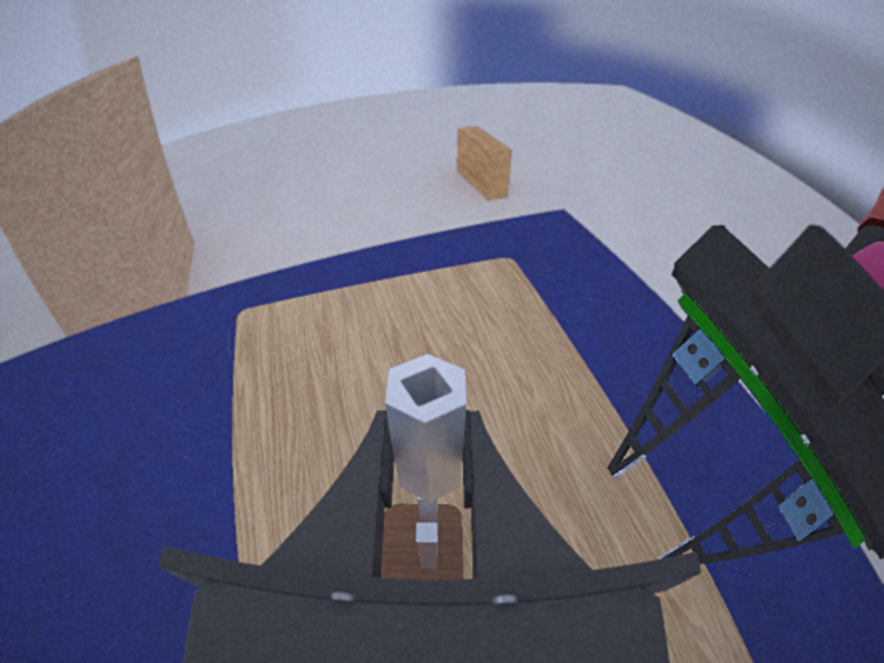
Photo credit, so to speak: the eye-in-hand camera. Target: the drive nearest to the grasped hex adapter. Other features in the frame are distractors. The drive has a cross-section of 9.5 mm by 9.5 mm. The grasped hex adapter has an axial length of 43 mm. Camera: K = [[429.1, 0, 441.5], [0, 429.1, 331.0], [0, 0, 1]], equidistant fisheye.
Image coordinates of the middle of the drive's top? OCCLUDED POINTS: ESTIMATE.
[426, 532]
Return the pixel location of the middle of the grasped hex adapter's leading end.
[430, 472]
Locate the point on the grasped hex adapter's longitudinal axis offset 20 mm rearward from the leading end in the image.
[428, 438]
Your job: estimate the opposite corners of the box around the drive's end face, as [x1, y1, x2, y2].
[416, 522, 437, 542]
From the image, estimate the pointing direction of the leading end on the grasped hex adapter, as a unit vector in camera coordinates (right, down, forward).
[0.00, 0.75, 0.67]
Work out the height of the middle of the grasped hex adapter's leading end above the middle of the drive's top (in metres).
0.0664
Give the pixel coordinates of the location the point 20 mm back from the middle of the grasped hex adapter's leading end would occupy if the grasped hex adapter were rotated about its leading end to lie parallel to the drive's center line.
[428, 442]
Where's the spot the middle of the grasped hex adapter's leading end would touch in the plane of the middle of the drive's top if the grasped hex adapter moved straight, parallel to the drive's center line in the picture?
[433, 533]
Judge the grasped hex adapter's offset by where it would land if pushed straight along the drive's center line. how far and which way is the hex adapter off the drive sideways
3.1 mm right
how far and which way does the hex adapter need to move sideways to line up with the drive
3.1 mm left
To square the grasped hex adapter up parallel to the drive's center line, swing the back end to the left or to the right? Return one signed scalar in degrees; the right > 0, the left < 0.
-0.3
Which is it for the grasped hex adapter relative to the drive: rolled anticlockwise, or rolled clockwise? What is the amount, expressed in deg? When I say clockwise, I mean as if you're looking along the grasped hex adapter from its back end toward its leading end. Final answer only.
29.7 degrees anticlockwise
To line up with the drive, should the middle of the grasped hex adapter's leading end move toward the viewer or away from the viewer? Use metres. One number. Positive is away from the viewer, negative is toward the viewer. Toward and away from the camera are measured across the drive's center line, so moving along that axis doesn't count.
+0.0010
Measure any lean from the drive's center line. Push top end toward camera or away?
toward
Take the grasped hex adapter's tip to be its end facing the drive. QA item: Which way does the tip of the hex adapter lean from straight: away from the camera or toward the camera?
The tip leans 3.6° toward the camera.
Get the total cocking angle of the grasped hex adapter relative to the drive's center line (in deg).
3.7
